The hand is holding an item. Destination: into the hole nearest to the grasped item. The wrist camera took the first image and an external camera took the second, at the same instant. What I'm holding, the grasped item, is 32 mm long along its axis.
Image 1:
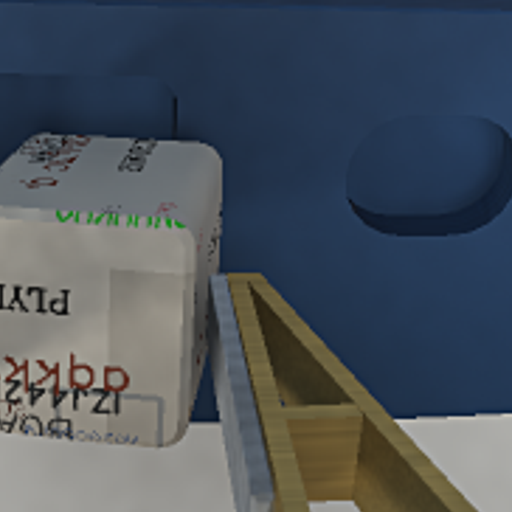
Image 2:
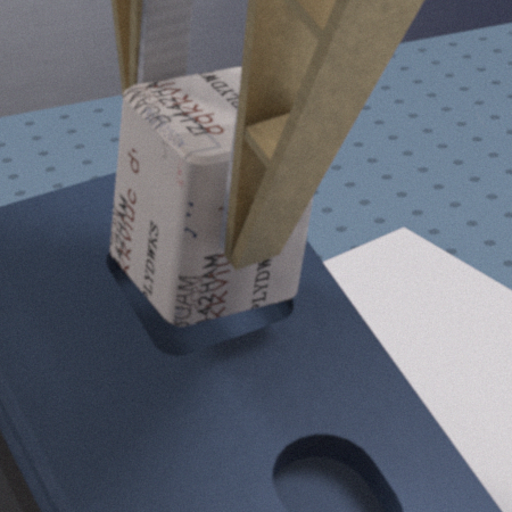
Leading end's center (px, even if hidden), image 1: (119, 233)
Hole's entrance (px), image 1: (70, 173)
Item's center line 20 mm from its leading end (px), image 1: (88, 291)
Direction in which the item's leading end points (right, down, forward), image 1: [0.19, -0.14, 0.97]
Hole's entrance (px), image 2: (199, 282)
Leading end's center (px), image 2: (202, 274)
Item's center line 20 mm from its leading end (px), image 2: (215, 172)
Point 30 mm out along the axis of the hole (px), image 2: (214, 160)
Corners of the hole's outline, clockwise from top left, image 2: (98, 252), (231, 209), (302, 313), (164, 362)
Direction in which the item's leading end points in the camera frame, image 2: [-0.12, 0.82, 0.55]
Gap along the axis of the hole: 10.2 mm
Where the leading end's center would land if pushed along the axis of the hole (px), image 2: (197, 313)
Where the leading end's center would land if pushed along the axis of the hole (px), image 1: (117, 199)
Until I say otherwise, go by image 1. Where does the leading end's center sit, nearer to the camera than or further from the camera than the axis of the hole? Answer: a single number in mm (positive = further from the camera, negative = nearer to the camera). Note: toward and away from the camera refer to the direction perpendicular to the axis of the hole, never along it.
3.8
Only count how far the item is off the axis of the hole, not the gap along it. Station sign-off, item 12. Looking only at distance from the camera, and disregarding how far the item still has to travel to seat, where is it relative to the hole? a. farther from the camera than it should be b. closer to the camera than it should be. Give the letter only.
a
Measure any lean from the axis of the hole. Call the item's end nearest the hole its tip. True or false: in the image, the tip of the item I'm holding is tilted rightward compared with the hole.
True
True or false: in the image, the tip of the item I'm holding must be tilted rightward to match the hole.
False
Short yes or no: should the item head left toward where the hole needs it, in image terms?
Yes
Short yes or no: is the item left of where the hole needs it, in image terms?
No
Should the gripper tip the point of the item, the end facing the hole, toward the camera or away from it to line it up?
Toward the camera
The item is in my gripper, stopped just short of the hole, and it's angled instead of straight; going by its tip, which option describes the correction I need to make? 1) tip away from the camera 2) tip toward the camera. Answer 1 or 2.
2
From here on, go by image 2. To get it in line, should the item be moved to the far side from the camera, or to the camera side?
To the far side from the camera, 7.1 mm.
